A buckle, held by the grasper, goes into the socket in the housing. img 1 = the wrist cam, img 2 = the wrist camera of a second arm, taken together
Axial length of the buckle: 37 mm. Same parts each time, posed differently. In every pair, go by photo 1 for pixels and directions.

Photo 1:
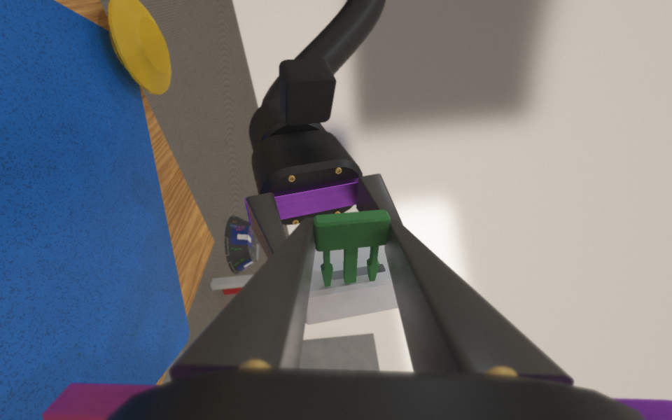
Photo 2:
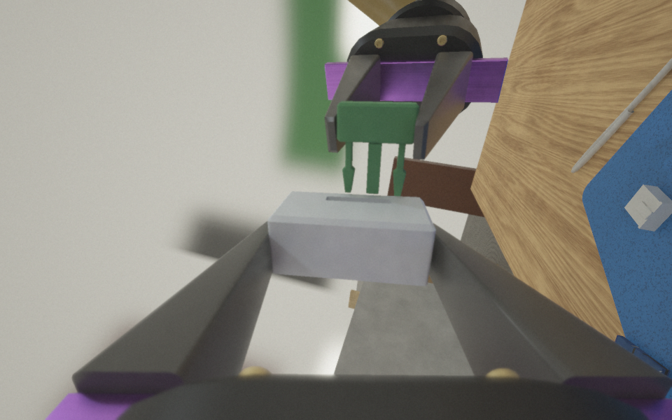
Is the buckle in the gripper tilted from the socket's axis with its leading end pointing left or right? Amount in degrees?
Right, 1°
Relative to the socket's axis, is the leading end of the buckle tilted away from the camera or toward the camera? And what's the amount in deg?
Toward, 4°
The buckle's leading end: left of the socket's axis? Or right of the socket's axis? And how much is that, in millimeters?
Left, 4 mm
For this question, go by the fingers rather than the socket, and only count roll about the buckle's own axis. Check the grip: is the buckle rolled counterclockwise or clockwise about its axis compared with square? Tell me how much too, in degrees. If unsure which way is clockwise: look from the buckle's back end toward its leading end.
Counterclockwise, 10°
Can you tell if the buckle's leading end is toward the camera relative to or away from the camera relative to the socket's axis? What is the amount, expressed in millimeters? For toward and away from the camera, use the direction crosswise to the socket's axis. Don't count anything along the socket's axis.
Toward, 7 mm
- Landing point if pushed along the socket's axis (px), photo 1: (349, 282)
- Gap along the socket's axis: 2 mm

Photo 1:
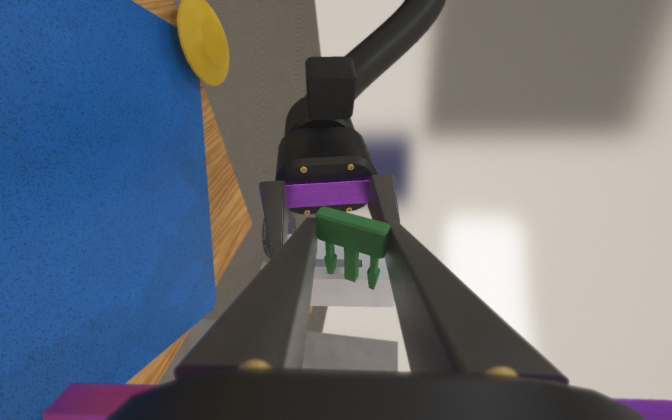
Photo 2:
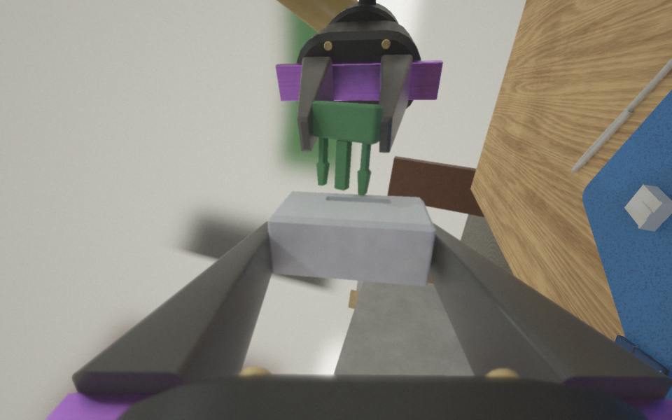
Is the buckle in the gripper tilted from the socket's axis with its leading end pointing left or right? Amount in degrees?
Right, 2°
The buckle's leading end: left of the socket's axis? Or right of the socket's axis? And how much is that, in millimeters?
Right, 8 mm
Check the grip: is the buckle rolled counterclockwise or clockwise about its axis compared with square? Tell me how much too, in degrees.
Clockwise, 24°
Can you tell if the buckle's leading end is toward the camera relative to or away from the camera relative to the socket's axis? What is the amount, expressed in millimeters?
Toward, 10 mm
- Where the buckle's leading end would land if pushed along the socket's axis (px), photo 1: (351, 279)
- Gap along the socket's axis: 1 mm
